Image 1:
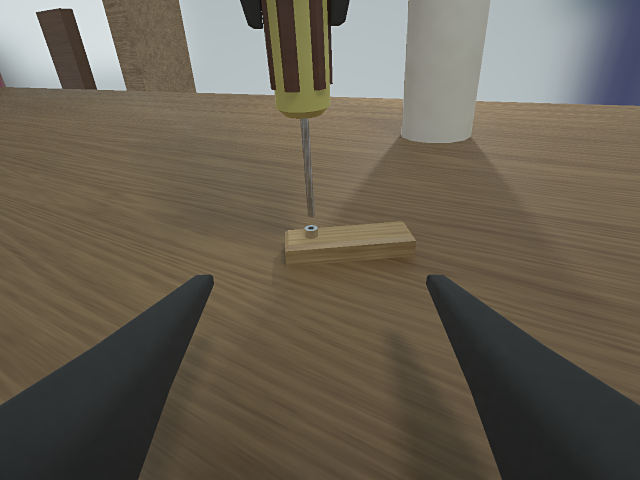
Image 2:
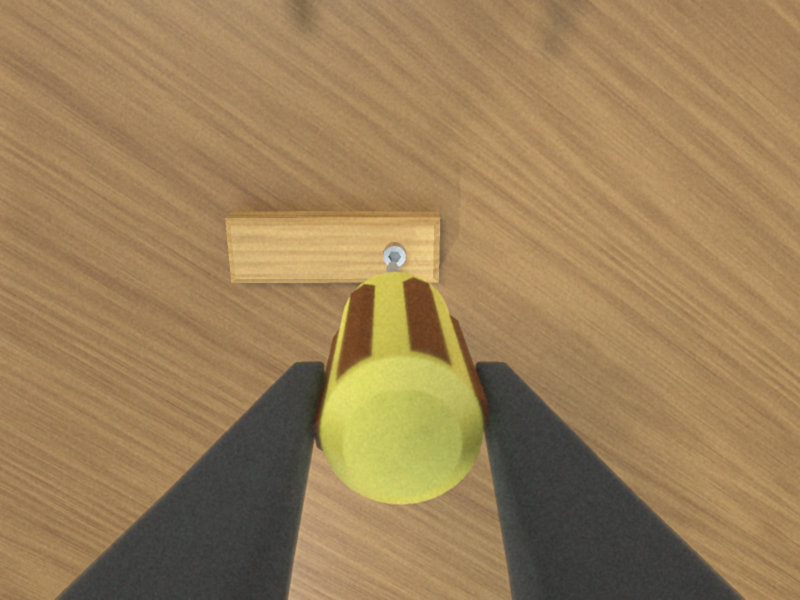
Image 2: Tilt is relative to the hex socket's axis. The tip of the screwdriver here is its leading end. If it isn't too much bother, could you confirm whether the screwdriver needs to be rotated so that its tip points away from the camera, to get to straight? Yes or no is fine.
No
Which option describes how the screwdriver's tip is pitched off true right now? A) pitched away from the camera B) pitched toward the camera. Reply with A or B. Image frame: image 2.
A
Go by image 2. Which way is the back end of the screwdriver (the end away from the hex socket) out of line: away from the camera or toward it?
Toward it
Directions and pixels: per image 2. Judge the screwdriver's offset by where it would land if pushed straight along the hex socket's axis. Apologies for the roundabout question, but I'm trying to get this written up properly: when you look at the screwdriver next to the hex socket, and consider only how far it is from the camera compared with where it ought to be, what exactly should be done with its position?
Move it closer to the camera
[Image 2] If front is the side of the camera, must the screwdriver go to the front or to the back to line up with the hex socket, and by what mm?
To the front, 1 mm.
